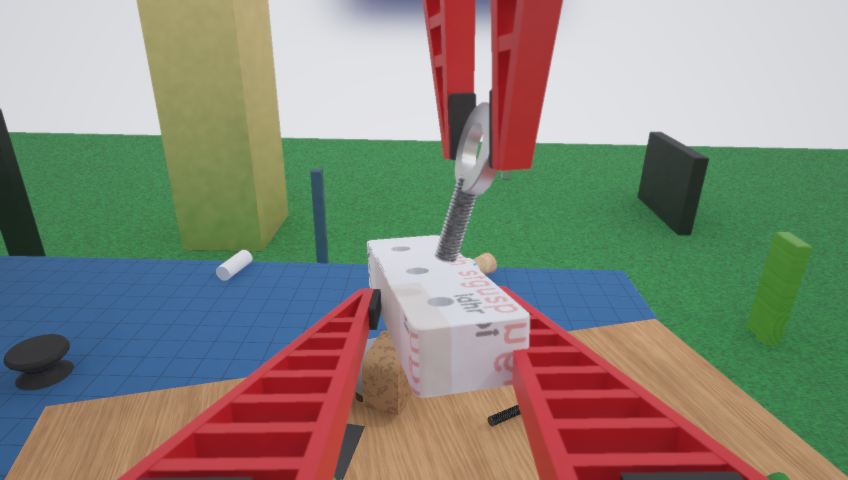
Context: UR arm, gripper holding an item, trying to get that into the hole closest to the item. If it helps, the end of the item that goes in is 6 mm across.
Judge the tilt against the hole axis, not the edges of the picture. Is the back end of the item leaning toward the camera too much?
Yes
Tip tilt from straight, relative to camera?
5° away from the camera.
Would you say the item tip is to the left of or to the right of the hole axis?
right
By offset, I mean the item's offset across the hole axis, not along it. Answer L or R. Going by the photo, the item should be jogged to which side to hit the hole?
L
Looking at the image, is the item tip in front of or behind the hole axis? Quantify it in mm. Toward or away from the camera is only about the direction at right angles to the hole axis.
behind, 7 mm
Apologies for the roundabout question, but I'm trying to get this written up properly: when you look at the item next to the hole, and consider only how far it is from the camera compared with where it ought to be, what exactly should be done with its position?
Move it closer to the camera
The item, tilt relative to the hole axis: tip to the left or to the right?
left
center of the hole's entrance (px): (440, 301)
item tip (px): (445, 258)
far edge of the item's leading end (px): (445, 254)
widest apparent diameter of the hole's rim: 27 px
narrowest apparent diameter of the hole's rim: 10 px
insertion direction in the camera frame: [0.02, 0.97, 0.24]
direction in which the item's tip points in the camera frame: [-0.26, 0.91, 0.32]
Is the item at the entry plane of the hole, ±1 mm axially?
no
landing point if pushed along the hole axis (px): (445, 292)
